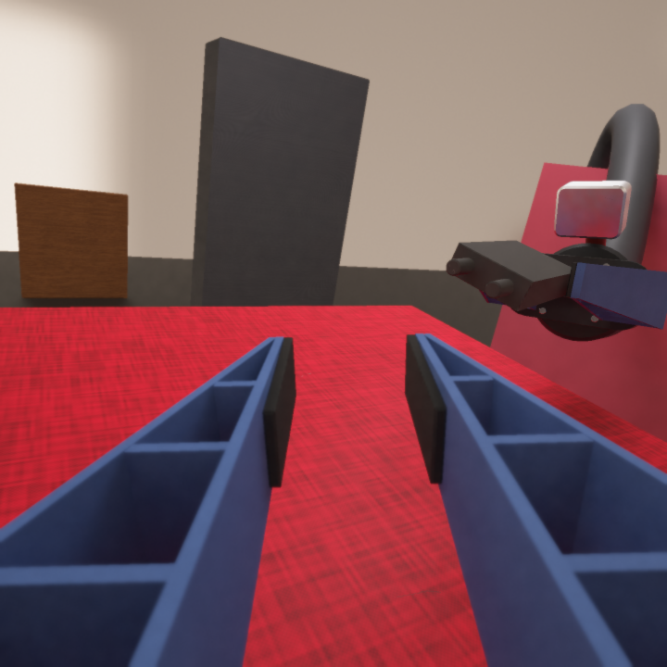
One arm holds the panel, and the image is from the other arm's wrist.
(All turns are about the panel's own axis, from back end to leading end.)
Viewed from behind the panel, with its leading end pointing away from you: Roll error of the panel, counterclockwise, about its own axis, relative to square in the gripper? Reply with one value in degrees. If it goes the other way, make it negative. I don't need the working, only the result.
20

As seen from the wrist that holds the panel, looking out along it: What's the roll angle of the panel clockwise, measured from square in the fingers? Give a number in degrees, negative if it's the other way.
-20

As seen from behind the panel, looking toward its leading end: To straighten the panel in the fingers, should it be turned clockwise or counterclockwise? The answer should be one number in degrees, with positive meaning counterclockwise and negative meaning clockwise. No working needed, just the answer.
-20
